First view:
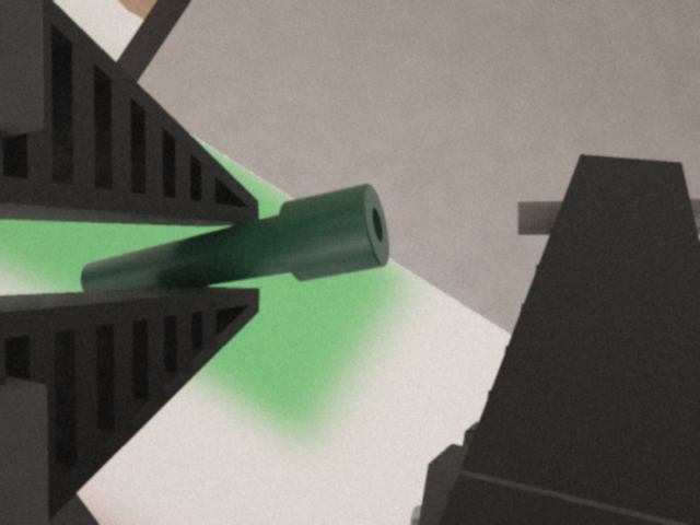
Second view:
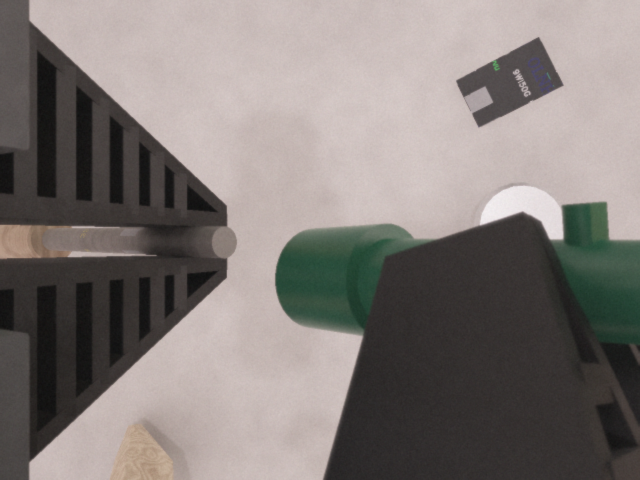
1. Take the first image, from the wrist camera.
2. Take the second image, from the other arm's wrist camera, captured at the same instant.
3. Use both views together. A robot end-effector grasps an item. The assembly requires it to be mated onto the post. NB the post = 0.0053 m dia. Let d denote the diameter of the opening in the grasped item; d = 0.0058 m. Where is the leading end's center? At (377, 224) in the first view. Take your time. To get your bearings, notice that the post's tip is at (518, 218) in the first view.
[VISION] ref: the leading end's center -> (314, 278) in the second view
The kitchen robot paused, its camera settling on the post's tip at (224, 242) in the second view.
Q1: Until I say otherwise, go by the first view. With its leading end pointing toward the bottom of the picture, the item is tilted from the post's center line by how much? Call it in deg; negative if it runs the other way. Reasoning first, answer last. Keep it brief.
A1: Leading end at (377, 224)
50 mm back along its center line: (116, 277)
If it were straight, that would be at (112, 226)
The difference has a component of 50.8 px toward the bottom of the picture
At about 5.46 px/mm, that's 50.8 / 5.46 = 9.3 mm
Its back end leans asin(9.3 / 50) = 11° that way, so its leading end points toward the top of the picture
So: -11
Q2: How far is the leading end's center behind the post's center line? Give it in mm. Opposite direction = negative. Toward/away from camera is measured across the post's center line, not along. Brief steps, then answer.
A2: The first view: leading end at (377, 224), post at (518, 218)
The second view: leading end at (314, 278), post at (224, 242)
Let g be the gap along the axis, d the offset away from the first view's camera, and s the offset downward in the first view
s ≈ 0.8 mm
In the first view it looks 21.8 mm out along the axis: 1.0 g - 0.02 d = 21.8
In the second view it looks 4.7 mm across the axis (down is positive): -0.98 d - 0.22 s = 4.7
Solving: g = 21.7 mm, d = -5.0 mm
So: -5.0
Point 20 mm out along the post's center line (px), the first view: (394, 219)
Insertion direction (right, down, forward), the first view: [0.96, 0.01, -0.27]
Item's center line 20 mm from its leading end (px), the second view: (426, 282)
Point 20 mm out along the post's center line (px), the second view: (315, 243)
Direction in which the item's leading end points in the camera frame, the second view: [-0.64, 0.02, 0.77]
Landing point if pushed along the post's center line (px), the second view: (215, 271)
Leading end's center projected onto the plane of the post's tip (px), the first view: (517, 223)
